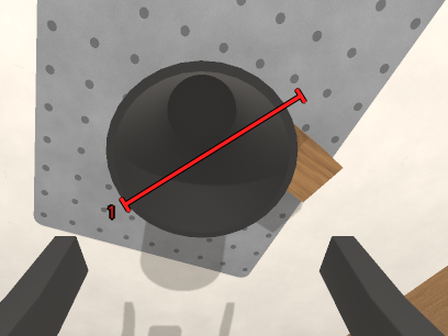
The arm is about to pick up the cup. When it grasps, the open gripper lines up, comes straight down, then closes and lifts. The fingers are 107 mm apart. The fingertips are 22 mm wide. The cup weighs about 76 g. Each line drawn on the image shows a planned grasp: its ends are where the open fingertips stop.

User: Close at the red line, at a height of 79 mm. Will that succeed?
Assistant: Yes.
